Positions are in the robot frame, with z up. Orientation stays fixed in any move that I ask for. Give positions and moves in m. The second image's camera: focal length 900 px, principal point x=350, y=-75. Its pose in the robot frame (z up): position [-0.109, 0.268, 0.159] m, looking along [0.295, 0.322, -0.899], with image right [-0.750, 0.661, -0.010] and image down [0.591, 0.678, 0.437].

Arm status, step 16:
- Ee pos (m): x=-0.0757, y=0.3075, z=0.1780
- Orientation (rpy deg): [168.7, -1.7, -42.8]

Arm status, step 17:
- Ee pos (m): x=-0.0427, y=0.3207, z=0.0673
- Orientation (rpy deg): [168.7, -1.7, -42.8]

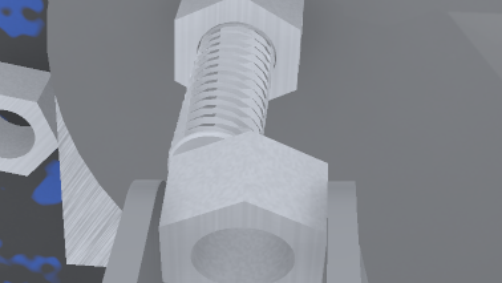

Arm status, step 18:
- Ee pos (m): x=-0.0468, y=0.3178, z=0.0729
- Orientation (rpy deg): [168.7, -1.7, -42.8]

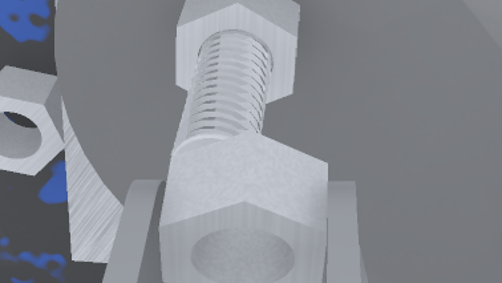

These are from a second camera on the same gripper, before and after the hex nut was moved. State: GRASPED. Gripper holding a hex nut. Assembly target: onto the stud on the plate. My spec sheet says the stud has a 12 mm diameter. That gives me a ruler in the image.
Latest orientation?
[168.7, -1.7, -42.8]
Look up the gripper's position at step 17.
x=-0.0427, y=0.3207, z=0.0673
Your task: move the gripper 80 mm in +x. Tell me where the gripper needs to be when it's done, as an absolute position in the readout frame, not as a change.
x=0.0332, y=0.3178, z=0.0729
